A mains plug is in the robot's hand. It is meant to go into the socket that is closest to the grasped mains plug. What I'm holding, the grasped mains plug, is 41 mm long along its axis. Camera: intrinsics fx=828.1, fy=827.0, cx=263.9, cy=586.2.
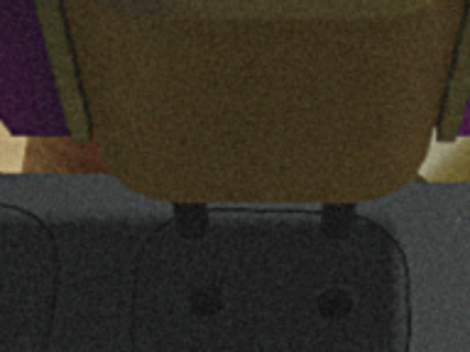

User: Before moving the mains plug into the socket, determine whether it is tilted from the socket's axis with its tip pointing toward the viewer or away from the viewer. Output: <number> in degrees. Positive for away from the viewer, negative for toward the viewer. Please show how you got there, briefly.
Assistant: Tip at (264, 228)
30 mm back along its center line: (264, 10)
If it were straight, that would be at (264, 10)
The difference has a component of 0.0 px away from the viewer
At about 7.75 px/mm, that's 0.0 / 7.75 = 0.0 mm
Its rear end leans asin(0.0 / 30) = 0° that way
=> 0
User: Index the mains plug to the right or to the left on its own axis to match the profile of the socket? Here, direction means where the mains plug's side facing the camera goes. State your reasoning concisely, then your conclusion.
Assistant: Across its tip, its midline runs from (176, 228) to (352, 228)
Matched to the socket, that would run from (176, 226) to (352, 231)
So it's rolled about 2° to the right
=> left
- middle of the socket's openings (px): (271, 300)
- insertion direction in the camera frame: [0.00, 0.29, 0.96]
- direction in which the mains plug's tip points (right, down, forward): [0.00, 0.29, 0.96]
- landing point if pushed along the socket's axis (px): (264, 298)
